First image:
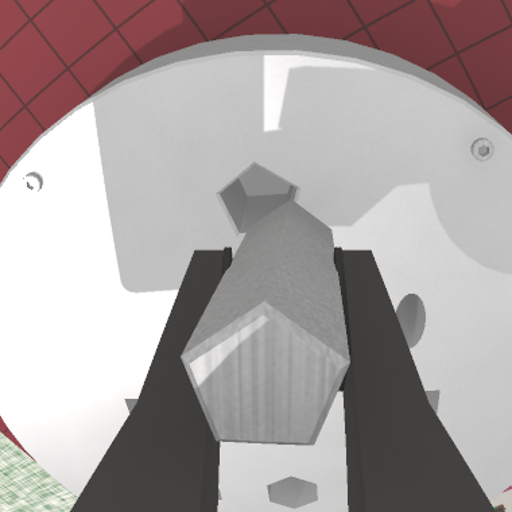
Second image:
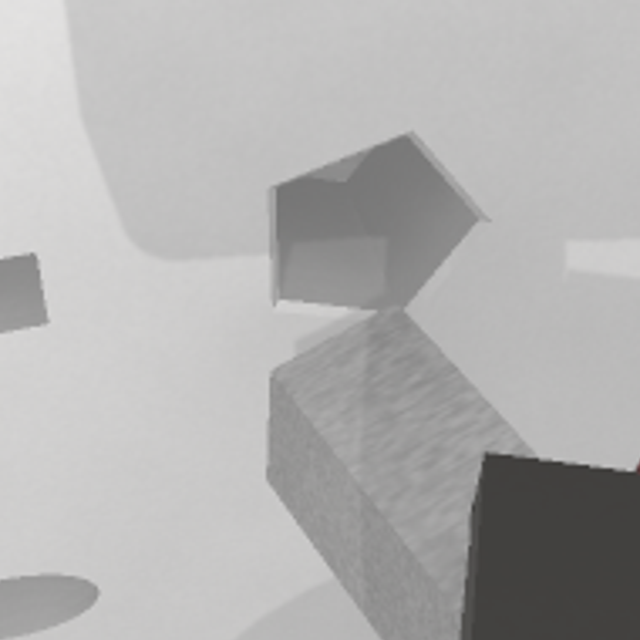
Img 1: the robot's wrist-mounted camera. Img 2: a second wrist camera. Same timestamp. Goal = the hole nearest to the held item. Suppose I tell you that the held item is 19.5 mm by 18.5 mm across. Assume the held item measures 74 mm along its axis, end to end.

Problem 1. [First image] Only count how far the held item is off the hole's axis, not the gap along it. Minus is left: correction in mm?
-9 mm

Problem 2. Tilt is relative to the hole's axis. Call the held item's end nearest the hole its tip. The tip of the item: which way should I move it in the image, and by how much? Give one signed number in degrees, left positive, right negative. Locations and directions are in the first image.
3°

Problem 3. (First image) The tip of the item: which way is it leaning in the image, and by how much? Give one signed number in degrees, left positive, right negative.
-3°

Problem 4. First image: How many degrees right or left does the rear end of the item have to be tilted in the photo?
3° right.

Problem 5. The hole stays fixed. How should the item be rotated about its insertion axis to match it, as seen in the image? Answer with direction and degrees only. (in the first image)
counterclockwise 5 degrees

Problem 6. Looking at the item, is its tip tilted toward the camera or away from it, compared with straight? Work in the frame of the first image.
away

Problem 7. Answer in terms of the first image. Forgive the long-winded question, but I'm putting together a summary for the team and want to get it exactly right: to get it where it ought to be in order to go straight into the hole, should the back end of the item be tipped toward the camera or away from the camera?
Away

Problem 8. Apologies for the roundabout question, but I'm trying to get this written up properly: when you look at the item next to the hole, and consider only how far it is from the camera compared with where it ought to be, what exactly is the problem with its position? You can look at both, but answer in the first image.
It's too far from the camera
